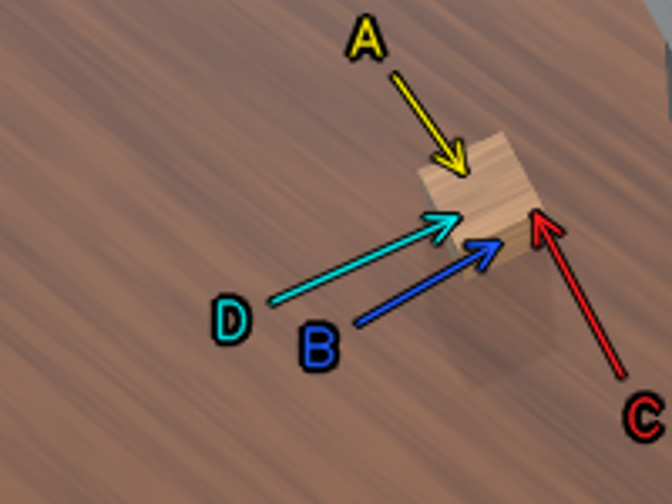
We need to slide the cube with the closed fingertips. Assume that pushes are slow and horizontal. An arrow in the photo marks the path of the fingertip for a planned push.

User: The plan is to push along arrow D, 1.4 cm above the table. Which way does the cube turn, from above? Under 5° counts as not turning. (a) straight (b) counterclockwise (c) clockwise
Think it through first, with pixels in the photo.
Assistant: The push goes from [272, 302] to [455, 218].
In the photo, it goes mostly right.
The center of mass is at [483, 207].
The push's line passes through the center of mass.
Pushing right, through the center of mass, slides it with almost no turn.
Answer: a
